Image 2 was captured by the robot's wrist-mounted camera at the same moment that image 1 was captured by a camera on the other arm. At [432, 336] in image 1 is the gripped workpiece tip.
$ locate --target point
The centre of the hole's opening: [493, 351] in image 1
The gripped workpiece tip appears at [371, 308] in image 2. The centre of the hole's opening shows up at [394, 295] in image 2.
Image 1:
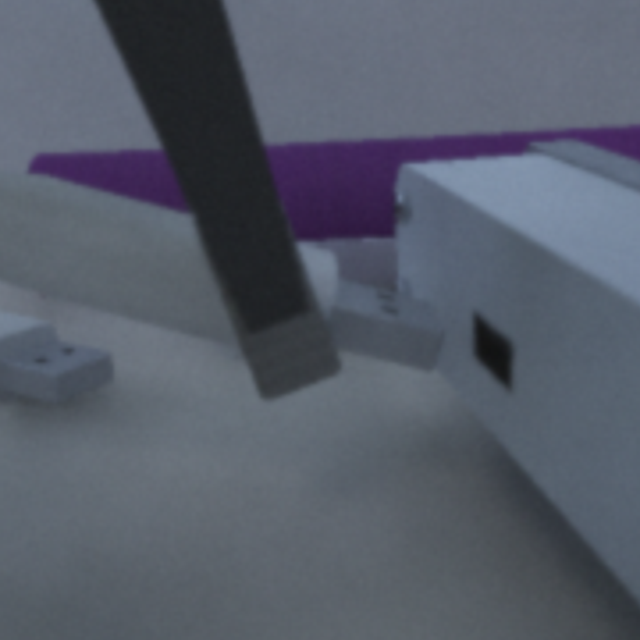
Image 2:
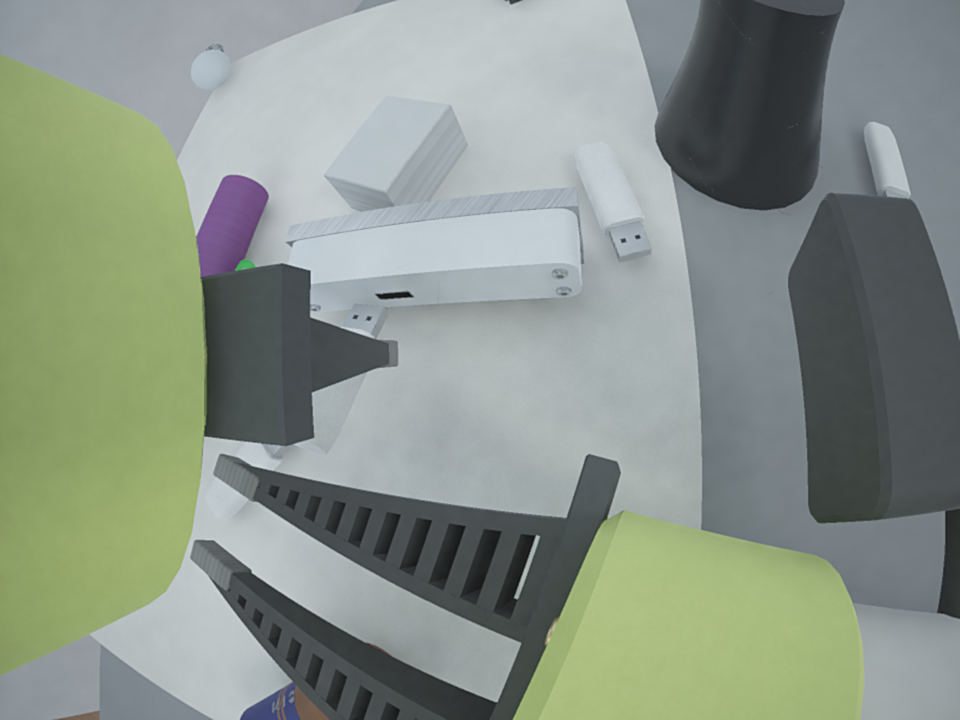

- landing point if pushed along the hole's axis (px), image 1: [469, 332]
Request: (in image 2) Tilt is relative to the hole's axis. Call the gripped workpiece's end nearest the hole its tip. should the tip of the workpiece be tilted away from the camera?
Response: no
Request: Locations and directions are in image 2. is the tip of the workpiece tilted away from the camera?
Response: yes
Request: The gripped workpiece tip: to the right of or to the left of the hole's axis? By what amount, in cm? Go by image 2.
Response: 0.69 cm left
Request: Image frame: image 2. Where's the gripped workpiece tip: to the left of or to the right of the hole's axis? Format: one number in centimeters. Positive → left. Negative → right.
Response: 0.69
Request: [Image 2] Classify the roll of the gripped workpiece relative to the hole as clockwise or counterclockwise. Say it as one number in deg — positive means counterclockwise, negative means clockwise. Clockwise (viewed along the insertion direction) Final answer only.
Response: -0.8
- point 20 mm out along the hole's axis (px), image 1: [297, 370]
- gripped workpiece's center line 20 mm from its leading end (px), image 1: [251, 290]
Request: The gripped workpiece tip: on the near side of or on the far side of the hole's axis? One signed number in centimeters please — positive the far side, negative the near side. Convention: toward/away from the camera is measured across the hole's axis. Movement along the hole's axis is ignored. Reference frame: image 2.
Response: 0.43
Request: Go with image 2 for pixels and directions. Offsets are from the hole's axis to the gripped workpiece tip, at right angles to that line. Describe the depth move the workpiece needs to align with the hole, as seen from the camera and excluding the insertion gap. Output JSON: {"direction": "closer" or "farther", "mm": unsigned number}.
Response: {"direction": "closer", "mm": 4.3}
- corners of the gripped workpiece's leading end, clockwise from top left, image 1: [432, 301], [445, 332], [432, 373], [421, 339]
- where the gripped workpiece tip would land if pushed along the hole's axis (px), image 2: [373, 297]
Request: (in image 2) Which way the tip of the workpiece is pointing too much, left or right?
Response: It points too much to the right.
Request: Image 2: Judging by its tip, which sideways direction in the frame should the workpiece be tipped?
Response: Left
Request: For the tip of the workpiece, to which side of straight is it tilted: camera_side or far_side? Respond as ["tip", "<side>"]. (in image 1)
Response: ["tip", "camera_side"]
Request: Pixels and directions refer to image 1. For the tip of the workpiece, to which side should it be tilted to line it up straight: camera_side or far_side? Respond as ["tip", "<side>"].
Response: ["tip", "far_side"]
